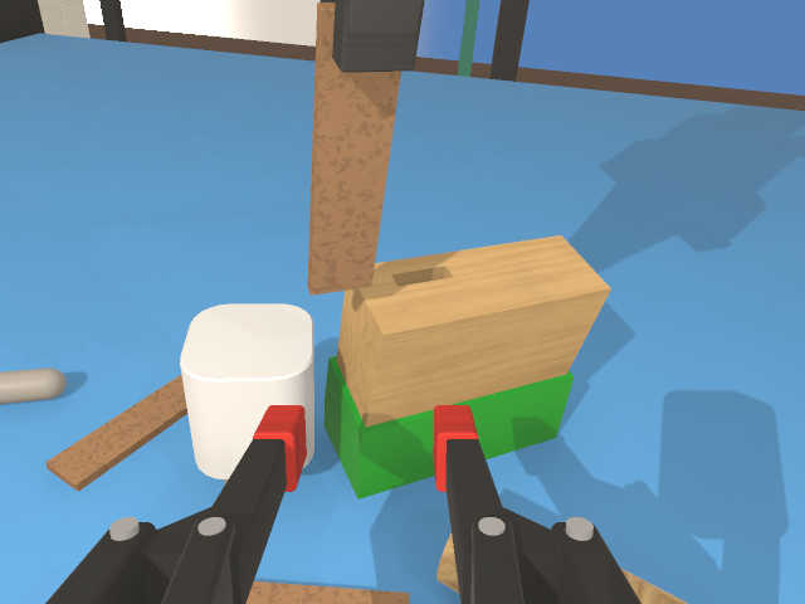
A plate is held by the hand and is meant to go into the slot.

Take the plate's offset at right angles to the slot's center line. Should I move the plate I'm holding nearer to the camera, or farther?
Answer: I should move it farther.
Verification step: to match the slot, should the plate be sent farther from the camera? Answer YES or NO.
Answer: YES
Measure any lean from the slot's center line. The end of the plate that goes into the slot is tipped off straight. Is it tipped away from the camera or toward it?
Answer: away
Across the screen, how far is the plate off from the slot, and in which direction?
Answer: 24.7 mm to the left
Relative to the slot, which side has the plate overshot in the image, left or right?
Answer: Left
